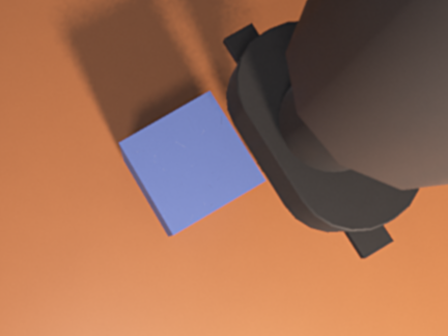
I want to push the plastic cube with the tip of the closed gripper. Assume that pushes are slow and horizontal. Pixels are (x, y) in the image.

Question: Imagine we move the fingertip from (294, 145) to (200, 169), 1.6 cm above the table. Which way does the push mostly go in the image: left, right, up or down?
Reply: left

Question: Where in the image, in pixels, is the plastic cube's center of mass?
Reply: (187, 169)

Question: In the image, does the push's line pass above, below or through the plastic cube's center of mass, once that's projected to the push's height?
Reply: Through it

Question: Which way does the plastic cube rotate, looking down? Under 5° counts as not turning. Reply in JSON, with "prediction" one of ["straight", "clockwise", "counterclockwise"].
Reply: {"prediction": "straight"}
